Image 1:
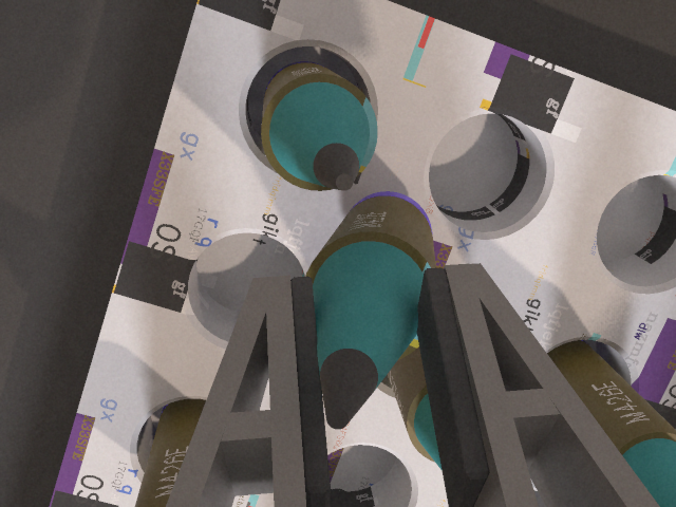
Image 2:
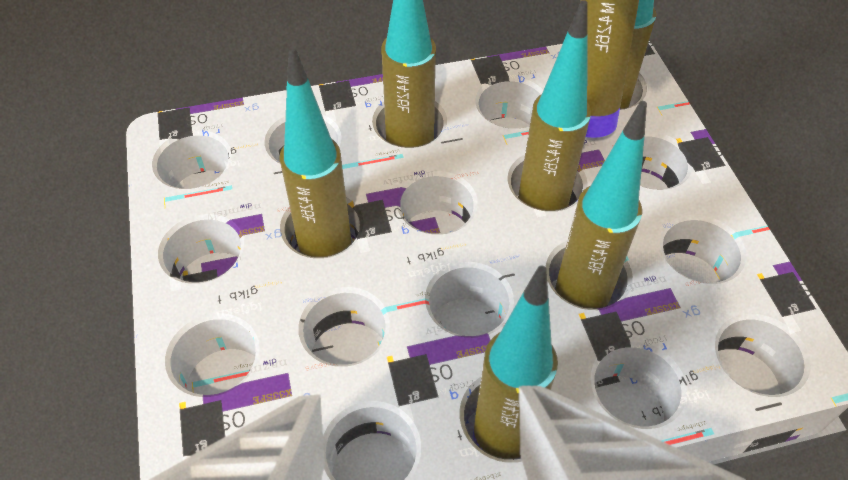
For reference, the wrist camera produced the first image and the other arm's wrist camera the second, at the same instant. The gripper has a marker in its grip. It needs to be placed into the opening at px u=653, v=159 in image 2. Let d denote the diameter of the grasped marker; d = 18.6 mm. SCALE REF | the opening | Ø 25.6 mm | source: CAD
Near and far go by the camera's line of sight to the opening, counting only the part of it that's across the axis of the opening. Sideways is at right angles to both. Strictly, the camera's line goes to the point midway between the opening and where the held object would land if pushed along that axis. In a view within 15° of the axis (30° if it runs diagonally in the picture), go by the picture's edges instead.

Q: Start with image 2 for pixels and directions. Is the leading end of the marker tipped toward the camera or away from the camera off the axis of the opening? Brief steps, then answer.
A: If it were straight, the marker would be seen about 45° from end-on
It's seen about 57° from end-on
Its back end leans 57 - 45 = 12° away from the camera, so its leading end points toward the camera
=> Toward
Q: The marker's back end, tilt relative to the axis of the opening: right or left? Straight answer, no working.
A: Left
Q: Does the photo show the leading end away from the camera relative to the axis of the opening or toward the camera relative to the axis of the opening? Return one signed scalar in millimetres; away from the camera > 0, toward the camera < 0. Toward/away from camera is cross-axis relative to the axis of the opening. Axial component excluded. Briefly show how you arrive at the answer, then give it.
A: Image 2: leading end at (590, 125), opening at (653, 159)
Image 1: leading end at (387, 235), opening at (489, 175)
Let g be the gap along the axis, d the offset away from image 2's camera, and s the offset to the right in image 2
s ≈ -24.8 mm
In image 2 it looks 5.2 mm out along the axis: 0.7 g + 0.71 d + 0.04 s = 5.2
In image 1 it looks -10.6 mm out along the axis: 0.33 g - 0.88 d + 0.36 s = -10.6
Solving: g = 5.0 mm, d = 3.8 mm
=> +3.8
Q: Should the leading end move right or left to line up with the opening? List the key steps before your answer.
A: Leading end at (590, 125), opening at (653, 159)
Gap along the axis ≈ 5.0 mm
Pushed straight in, it lands at (588, 134)
Its miss has a component of 69.2 px left
Scale that way ≈ 2.78 px/mm
Offset = 69.2 / 2.78 = 24.9 mm
=> Right
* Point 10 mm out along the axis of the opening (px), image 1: (503, 184)
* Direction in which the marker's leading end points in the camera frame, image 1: [0.11, -0.18, 0.98]
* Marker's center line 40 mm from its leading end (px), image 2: (606, 23)
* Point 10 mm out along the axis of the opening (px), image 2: (659, 140)
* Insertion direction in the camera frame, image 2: [-0.01, 0.58, 0.81]
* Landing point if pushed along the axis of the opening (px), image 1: (383, 229)
